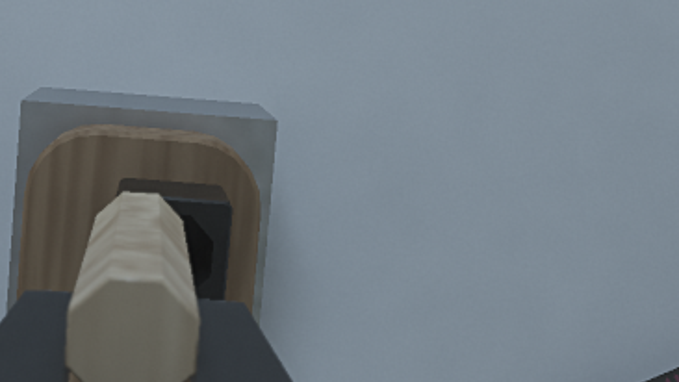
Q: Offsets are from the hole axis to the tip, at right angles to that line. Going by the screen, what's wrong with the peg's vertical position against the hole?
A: It's high
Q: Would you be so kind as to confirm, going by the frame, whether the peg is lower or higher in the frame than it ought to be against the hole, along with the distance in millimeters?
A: Higher, 4.4 mm
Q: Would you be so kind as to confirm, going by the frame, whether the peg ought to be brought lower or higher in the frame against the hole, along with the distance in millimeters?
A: Lower, 4.4 mm
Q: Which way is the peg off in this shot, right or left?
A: It's off to the left.
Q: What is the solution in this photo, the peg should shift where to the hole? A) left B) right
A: B
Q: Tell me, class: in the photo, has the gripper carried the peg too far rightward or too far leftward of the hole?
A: It has carried it too far leftward.
